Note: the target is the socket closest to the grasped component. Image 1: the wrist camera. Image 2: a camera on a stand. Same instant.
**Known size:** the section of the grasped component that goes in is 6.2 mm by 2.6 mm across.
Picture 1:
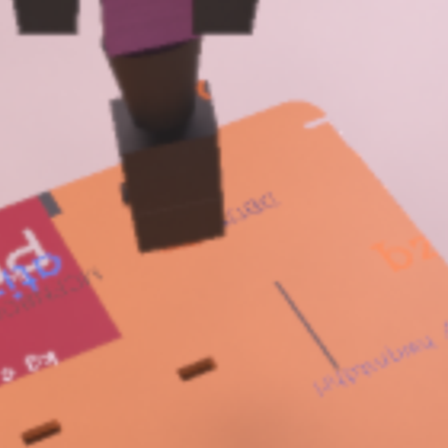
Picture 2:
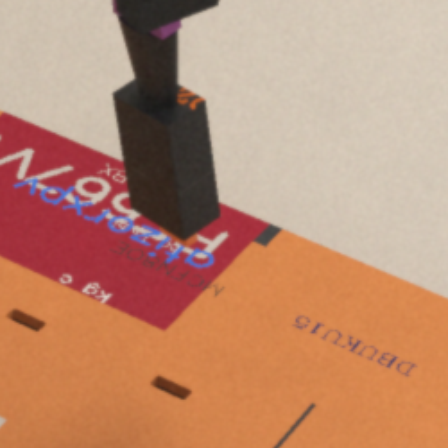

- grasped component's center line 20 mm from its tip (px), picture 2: (164, 133)
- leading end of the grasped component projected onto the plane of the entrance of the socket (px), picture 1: (183, 371)
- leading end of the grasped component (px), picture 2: (179, 235)
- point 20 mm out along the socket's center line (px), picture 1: (196, 282)
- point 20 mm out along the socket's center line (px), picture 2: (183, 289)
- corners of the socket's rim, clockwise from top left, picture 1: (175, 370), (211, 355), (219, 367), (183, 382)
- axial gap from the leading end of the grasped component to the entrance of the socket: 28.9 mm
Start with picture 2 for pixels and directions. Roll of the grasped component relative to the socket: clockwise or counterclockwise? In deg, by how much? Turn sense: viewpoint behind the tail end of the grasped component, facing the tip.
17 deg clockwise
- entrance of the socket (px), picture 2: (170, 387)
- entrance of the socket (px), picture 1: (197, 369)
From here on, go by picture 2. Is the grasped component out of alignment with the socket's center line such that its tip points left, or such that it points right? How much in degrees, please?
12 deg right
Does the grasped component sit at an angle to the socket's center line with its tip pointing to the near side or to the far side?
far side
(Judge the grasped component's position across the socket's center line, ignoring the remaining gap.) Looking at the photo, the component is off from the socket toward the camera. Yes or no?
No
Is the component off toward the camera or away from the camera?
away from the camera
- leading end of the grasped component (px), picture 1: (180, 240)
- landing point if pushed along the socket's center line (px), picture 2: (161, 379)
